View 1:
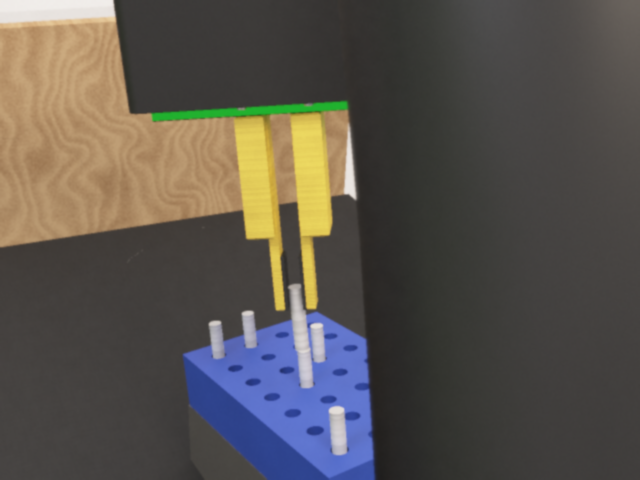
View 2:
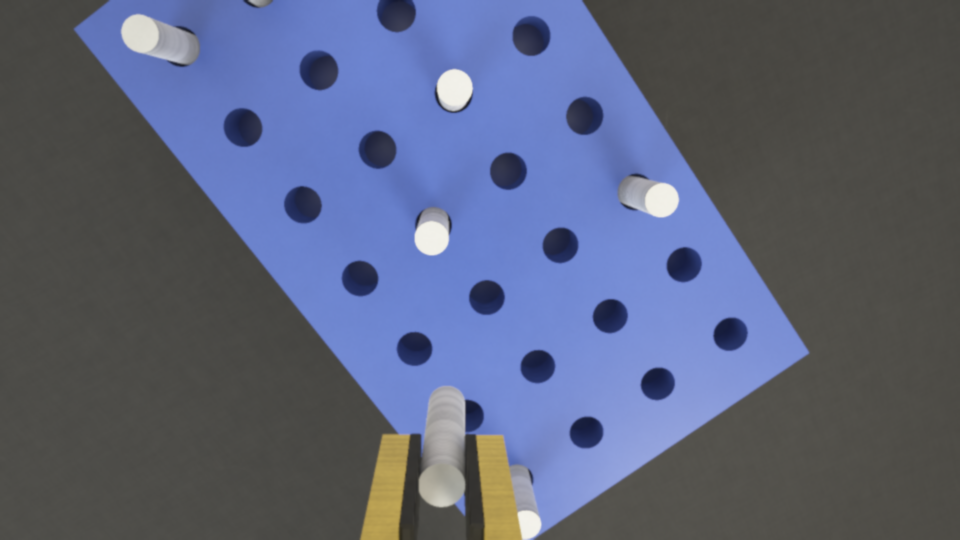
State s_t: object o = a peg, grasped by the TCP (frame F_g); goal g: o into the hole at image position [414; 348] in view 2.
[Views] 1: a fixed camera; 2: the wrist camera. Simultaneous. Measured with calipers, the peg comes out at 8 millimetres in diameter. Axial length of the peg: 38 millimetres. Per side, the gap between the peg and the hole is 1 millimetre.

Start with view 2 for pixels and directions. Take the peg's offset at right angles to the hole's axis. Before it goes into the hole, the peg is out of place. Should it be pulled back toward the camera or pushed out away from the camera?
Pushed out

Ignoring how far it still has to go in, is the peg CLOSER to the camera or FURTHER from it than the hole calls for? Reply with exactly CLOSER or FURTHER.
CLOSER

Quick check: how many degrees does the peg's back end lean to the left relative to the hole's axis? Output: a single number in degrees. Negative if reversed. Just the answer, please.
1

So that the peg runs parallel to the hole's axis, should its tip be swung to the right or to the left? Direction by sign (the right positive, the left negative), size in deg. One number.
-1

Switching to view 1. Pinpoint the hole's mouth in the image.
(292, 413)

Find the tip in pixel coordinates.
(302, 348)

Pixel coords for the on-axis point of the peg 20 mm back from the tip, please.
(298, 316)

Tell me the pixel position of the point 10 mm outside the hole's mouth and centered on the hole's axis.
(291, 397)

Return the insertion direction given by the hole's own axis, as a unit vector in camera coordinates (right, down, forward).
[0.07, 0.95, 0.31]

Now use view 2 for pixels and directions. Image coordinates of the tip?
(446, 402)

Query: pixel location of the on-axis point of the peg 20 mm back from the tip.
(444, 440)

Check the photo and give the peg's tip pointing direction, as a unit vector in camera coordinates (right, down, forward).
[-0.02, -0.19, 0.98]

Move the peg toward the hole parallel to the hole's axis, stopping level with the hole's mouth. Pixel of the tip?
(446, 347)

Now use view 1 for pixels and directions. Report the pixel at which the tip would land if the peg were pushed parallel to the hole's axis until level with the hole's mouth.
(308, 412)
